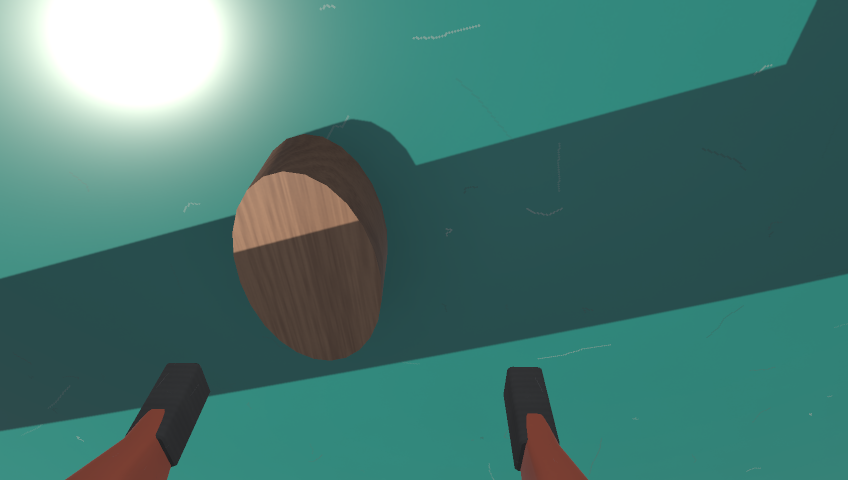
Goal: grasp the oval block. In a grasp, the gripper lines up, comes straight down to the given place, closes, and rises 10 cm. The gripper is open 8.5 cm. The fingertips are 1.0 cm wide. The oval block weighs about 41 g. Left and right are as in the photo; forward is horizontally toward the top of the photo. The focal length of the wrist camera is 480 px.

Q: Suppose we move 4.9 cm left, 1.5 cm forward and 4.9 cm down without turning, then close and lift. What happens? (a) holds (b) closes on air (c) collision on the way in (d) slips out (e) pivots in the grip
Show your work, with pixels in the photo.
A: Open fingertips: (111, 237) and (352, 239)
Their height above the table: 0.4 cm
Way in: a finger hits the oval block at (348, 292).
Answer: c
